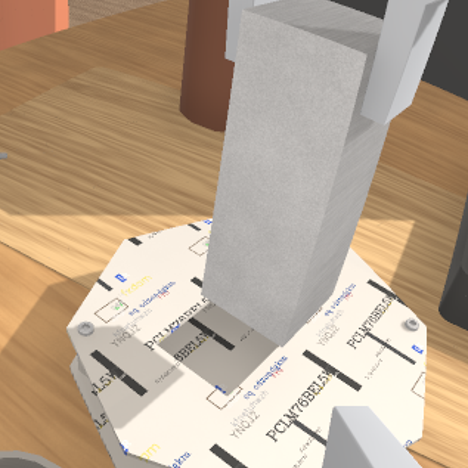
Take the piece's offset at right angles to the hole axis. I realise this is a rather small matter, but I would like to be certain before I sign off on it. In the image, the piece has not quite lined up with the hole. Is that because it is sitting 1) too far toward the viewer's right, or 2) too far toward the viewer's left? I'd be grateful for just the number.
1
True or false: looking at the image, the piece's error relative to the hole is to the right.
True
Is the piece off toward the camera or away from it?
toward
